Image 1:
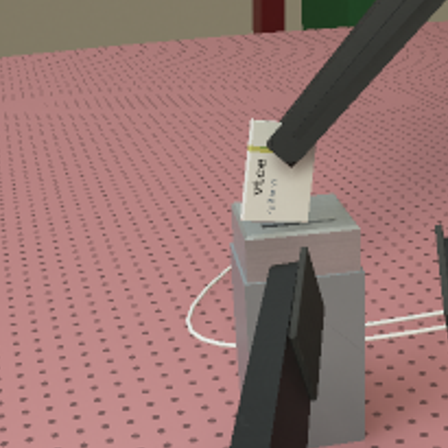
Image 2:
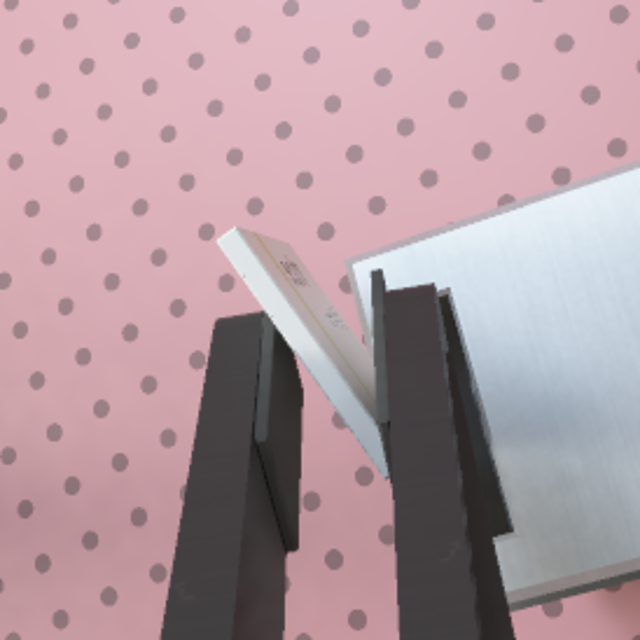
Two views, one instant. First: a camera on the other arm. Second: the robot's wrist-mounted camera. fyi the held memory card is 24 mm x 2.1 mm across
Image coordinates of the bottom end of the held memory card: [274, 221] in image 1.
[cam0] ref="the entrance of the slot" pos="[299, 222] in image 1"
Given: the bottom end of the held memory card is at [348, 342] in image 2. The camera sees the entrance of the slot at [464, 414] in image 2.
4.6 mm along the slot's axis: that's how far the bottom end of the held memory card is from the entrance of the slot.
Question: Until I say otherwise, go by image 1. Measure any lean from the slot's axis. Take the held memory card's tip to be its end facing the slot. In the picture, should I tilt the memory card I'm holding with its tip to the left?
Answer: No

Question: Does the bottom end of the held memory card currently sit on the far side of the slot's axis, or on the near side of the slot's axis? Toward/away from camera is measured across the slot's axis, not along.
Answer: near side

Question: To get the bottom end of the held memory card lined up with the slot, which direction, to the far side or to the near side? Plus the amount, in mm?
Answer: 10.4 mm to the far side

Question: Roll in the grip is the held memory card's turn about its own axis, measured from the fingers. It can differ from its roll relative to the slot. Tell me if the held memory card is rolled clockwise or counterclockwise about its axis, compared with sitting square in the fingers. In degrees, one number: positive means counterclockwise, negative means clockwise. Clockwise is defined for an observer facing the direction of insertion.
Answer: 27

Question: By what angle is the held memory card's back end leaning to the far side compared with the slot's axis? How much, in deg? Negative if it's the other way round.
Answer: 13

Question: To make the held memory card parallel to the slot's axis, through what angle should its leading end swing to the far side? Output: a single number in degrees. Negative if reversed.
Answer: 13

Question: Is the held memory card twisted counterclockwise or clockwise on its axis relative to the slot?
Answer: counterclockwise
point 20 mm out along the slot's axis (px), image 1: [297, 165]
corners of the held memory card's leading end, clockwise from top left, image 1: [240, 220], [304, 221], [307, 222], [243, 221]
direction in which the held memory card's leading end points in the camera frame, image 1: [-0.12, 0.99, 0.06]
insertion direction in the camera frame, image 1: [0.00, 0.95, 0.30]
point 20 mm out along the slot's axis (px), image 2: [407, 403]
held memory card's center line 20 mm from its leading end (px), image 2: [326, 347]
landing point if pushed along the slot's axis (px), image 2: [362, 346]
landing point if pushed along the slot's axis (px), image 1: [275, 234]

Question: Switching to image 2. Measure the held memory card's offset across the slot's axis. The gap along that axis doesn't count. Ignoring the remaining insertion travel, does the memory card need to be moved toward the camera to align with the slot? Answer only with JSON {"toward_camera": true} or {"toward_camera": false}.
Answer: {"toward_camera": true}

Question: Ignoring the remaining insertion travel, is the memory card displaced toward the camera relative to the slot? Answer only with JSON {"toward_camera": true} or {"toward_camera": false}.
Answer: {"toward_camera": false}
